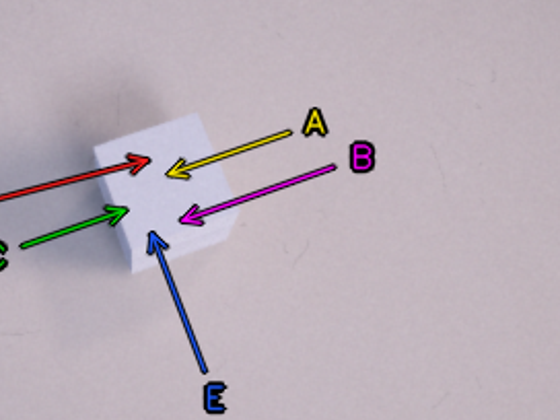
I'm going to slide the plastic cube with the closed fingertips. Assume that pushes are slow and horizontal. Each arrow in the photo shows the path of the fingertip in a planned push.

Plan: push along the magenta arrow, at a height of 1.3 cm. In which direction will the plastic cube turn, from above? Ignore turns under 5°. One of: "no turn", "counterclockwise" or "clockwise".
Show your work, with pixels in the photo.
The push goes from (333, 167) to (182, 220).
In the photo, it goes mostly left.
The center of mass is at (163, 195).
The push's line passes below the center of mass.
Pushing left, below the center of mass, turns it clockwise.
Answer: clockwise
